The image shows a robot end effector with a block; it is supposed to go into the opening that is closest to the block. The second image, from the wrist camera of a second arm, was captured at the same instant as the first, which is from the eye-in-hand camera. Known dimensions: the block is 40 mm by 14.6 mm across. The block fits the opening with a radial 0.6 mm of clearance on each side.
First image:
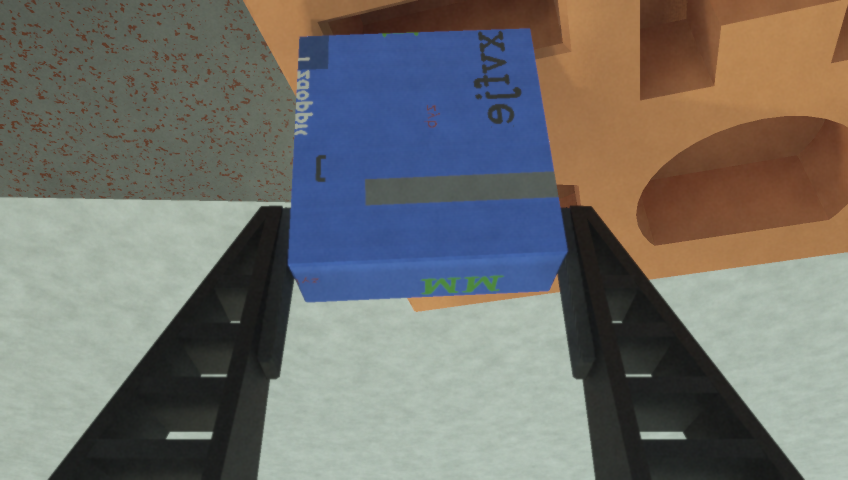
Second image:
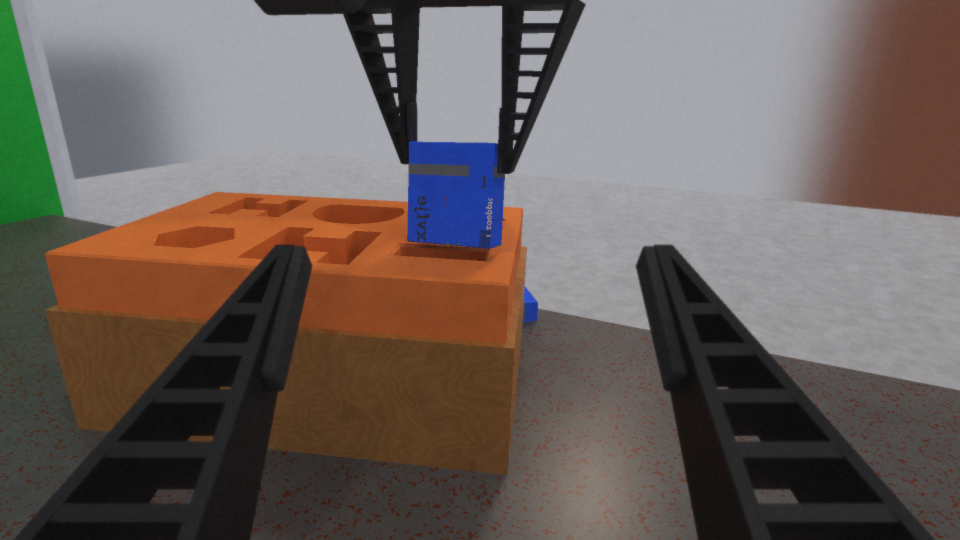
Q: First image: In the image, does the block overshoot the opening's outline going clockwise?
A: Yes.

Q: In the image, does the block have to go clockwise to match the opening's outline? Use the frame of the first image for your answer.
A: No.

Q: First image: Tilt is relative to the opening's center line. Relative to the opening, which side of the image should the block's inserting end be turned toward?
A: Right

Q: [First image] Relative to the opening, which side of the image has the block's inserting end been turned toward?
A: Left

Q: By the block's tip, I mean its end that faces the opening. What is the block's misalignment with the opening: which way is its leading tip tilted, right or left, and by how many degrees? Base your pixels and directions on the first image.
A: Left, 2.9 degrees

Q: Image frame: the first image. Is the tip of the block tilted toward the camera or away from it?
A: toward

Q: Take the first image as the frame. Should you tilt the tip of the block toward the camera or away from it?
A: away

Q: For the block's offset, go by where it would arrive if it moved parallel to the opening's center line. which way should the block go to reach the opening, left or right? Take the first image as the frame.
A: right

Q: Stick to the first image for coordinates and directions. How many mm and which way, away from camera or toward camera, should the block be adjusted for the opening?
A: 2 mm toward the camera.

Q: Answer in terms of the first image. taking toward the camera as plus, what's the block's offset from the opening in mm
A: -2 mm
